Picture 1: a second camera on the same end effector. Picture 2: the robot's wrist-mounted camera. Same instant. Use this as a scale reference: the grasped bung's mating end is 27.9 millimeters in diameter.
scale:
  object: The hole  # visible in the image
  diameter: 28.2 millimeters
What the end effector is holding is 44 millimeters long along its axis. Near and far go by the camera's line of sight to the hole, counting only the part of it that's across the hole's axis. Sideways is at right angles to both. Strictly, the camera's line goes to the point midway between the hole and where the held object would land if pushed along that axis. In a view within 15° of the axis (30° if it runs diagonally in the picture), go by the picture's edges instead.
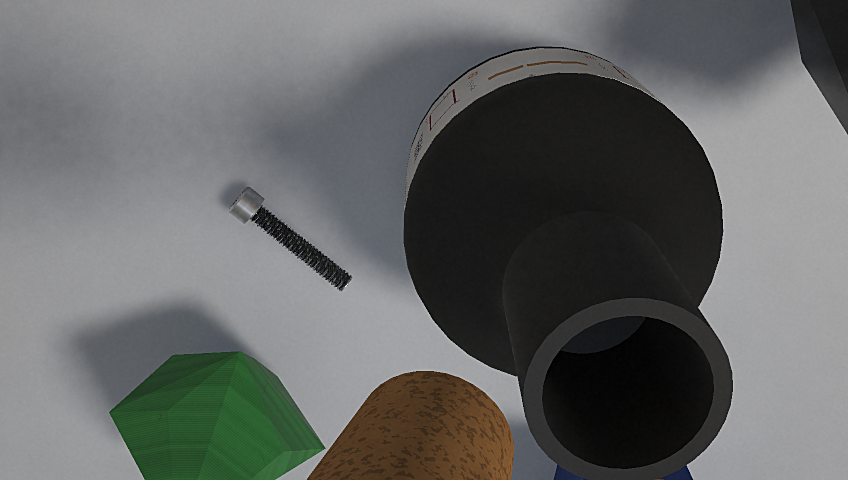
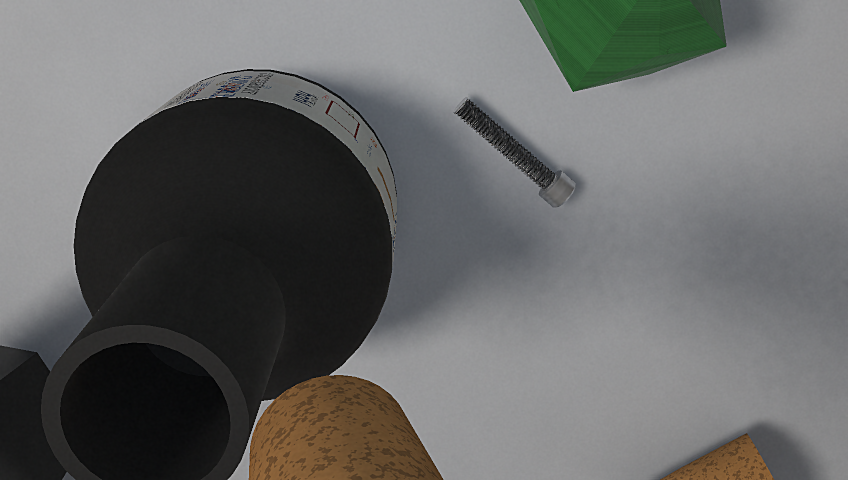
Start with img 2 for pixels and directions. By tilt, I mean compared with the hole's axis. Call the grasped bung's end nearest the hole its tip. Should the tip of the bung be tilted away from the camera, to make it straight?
No
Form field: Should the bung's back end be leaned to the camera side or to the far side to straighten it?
The back end should be leaned 5° to the far side.
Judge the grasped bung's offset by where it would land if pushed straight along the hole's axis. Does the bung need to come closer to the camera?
No.
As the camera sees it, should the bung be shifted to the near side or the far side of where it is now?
the far side
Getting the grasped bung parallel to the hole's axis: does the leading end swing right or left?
right
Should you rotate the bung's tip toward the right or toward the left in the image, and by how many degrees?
Toward the right, 11°
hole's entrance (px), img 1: (627, 394)
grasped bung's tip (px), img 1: (433, 443)
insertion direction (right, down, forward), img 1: [0.00, -0.33, 0.94]
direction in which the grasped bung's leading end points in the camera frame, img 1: [0.21, -0.33, 0.92]
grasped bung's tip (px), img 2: (331, 448)
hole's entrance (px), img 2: (145, 420)
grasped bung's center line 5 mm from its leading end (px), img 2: (335, 465)
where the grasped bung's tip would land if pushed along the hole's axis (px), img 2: (338, 410)
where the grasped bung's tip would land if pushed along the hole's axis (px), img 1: (432, 404)
